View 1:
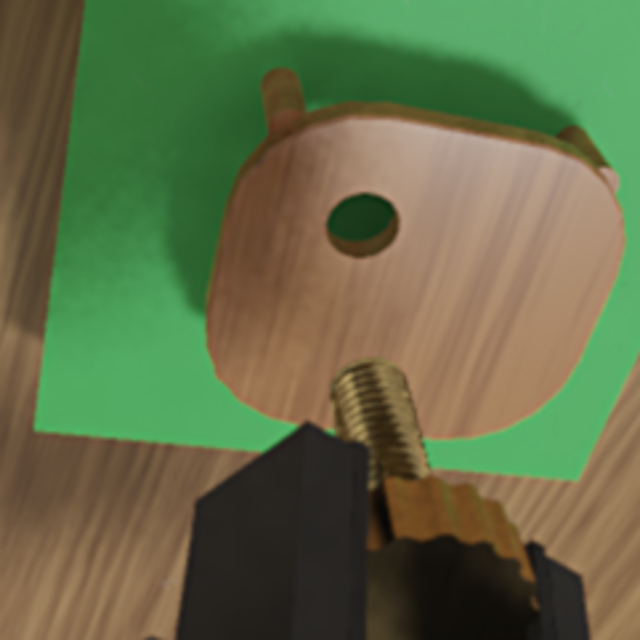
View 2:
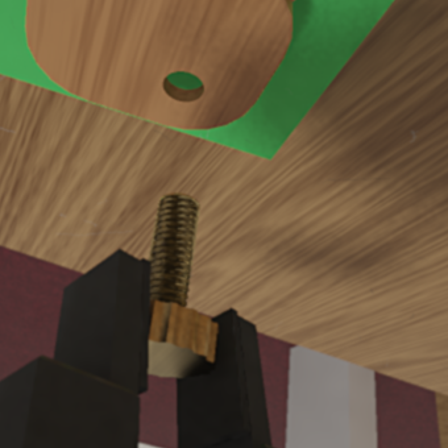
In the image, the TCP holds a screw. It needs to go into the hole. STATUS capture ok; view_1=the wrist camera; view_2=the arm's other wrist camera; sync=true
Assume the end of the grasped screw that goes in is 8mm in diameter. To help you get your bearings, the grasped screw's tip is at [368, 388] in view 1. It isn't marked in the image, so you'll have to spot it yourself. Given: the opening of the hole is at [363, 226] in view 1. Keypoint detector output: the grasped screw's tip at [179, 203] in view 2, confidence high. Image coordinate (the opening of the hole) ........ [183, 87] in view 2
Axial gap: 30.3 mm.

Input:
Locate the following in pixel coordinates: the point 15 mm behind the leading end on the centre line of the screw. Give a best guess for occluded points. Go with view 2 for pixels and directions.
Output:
[168, 276]

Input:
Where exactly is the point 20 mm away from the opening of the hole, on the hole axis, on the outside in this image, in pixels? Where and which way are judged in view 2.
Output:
[168, 158]

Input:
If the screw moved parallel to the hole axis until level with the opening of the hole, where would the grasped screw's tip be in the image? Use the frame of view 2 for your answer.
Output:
[200, 88]

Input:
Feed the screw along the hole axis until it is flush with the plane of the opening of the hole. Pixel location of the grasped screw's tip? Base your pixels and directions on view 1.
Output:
[331, 231]

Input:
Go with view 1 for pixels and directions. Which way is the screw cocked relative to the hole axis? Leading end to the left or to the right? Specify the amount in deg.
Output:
1 degree right

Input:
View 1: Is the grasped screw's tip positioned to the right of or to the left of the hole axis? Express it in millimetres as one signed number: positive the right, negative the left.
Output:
-3.8

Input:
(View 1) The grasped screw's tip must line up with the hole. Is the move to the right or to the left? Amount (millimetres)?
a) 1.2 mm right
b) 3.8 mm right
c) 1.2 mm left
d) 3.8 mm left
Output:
b

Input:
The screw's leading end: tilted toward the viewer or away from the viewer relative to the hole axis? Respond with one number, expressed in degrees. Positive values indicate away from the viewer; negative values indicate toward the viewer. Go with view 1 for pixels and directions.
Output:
1
